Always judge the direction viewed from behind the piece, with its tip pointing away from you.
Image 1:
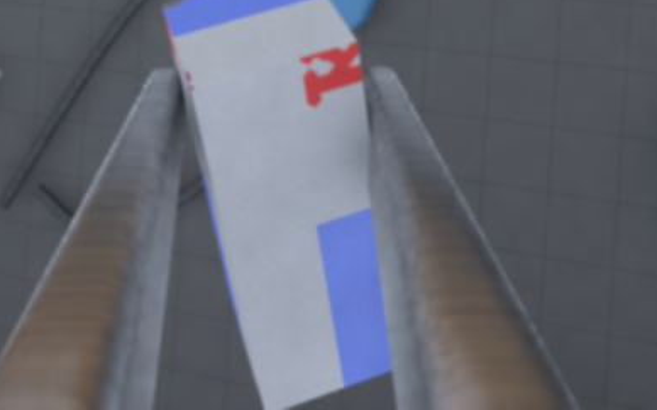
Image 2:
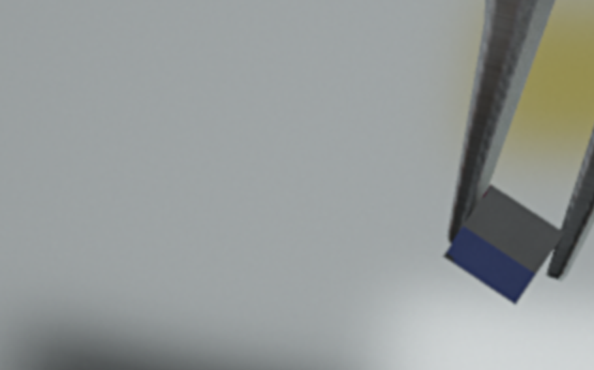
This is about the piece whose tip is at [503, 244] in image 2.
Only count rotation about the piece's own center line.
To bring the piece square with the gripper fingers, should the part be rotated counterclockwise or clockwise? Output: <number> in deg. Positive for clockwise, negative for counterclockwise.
+15.5

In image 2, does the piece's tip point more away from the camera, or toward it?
Toward
